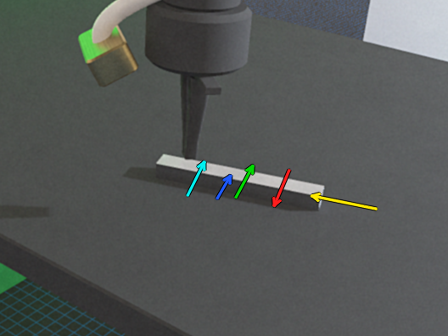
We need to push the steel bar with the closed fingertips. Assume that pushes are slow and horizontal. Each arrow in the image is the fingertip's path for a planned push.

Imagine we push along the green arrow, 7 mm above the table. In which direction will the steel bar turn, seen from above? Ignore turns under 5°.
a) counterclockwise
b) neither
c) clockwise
a
